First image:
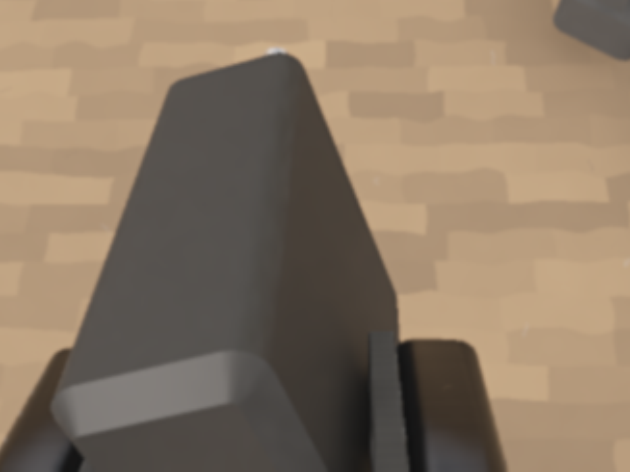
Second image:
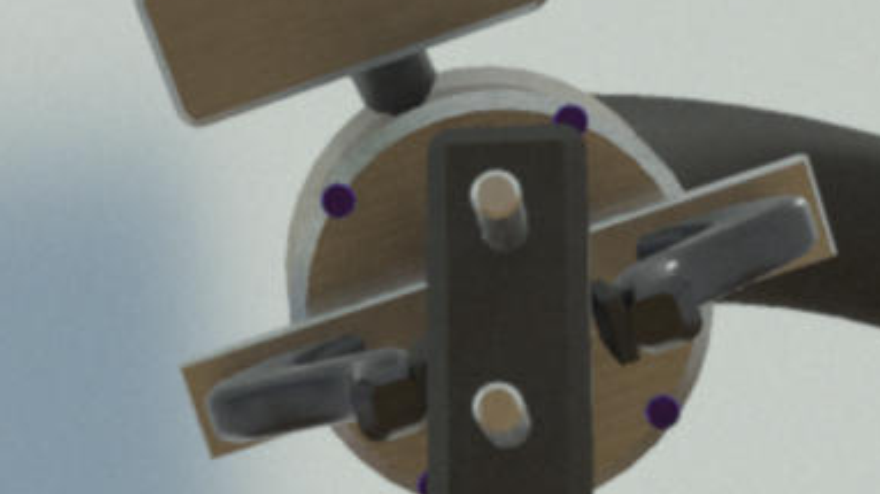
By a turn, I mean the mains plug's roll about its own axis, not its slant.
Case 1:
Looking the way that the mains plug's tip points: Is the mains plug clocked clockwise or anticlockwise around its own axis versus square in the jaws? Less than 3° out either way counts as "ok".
anticlockwise

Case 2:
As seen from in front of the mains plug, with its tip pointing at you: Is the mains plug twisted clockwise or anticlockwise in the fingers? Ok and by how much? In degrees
17° clockwise
